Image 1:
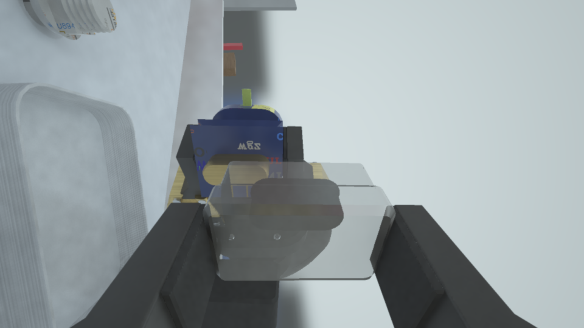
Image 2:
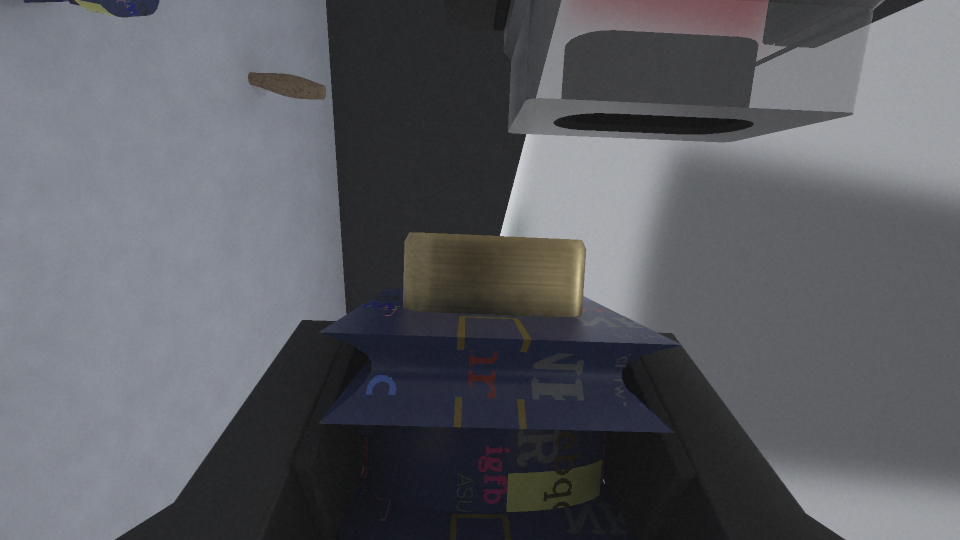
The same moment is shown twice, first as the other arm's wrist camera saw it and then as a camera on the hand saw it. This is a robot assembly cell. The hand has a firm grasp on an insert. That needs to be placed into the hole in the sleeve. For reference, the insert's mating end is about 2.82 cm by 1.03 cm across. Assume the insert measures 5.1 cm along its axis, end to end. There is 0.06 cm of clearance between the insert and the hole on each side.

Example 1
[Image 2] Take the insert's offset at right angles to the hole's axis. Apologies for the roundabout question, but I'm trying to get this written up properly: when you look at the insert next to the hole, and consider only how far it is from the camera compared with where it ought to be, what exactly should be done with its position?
Move it farther from the camera
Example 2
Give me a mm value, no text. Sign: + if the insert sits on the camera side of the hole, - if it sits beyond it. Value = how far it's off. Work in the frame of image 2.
11.4
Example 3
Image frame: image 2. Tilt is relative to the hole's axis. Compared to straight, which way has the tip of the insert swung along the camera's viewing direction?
Away from the camera
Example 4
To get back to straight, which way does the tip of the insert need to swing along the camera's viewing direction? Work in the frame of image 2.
Toward the camera
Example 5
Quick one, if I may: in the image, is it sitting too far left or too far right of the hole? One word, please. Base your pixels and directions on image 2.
left
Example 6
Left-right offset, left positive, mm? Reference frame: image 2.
22.5 mm
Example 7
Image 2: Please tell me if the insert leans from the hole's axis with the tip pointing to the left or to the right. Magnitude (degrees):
0.8° left
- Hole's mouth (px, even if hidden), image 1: x=295, y=194
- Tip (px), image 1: x=235, y=175
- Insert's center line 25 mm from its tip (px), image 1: x=243, y=152
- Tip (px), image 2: x=495, y=236
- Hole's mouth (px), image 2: x=649, y=125
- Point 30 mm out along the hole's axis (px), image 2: x=630, y=303
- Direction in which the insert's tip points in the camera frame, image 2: [0.04, -1.00, -0.08]
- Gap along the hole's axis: 18.5 mm
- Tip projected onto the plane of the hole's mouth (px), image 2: x=501, y=111
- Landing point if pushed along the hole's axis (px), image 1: x=225, y=204
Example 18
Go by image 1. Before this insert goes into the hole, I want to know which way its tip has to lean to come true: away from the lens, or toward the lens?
Away from the lens
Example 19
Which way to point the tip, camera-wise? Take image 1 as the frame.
Away from the camera.
